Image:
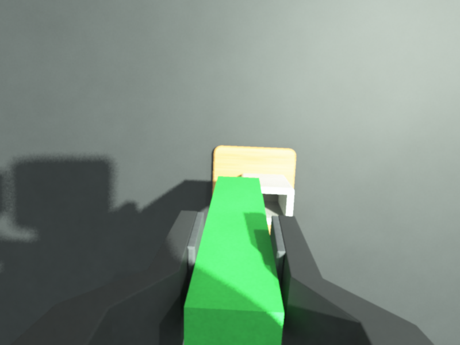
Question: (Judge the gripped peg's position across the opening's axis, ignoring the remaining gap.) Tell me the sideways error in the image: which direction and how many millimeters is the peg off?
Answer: Left, 14.5 mm

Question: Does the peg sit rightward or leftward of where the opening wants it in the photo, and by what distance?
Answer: Leftward, 14.5 mm

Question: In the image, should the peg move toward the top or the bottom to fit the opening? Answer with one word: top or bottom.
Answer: bottom

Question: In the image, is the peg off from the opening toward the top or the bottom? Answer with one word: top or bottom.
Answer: top

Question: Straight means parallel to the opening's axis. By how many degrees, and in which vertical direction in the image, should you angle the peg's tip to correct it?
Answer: 6° down

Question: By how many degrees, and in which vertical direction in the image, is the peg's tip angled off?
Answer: 6° up

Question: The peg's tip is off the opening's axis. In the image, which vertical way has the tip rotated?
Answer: Up
